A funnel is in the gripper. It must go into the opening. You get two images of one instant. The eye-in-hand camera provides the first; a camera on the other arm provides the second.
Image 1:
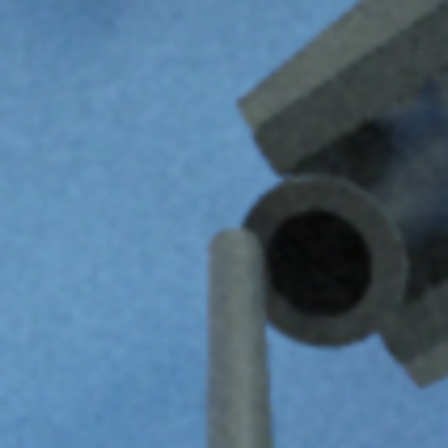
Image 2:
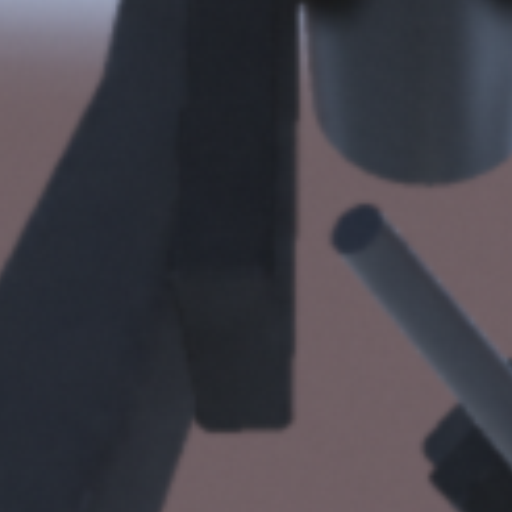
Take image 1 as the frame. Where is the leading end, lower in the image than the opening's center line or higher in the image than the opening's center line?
higher
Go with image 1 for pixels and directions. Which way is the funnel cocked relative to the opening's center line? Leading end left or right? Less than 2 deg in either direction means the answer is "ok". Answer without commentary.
left
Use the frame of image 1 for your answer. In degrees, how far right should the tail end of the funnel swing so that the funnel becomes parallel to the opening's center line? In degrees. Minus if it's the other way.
-21
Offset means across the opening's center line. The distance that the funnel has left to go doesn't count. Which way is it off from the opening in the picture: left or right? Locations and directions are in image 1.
Left
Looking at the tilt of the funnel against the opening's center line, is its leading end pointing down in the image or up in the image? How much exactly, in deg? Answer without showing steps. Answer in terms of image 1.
17 deg up
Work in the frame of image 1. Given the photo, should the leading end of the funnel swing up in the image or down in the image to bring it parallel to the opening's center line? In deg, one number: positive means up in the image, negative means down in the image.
-17
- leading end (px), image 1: [234, 250]
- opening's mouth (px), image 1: [319, 264]
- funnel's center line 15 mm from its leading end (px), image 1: [236, 344]
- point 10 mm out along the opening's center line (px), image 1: [286, 292]
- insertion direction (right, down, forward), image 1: [0.39, -0.36, 0.85]
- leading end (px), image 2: [356, 228]
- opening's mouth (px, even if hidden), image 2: [426, 91]
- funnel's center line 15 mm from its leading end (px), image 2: [439, 328]
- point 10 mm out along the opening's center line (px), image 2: [429, 165]
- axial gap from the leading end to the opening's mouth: 17.1 mm
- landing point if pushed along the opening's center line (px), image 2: [345, 106]
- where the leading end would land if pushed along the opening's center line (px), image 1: [294, 204]
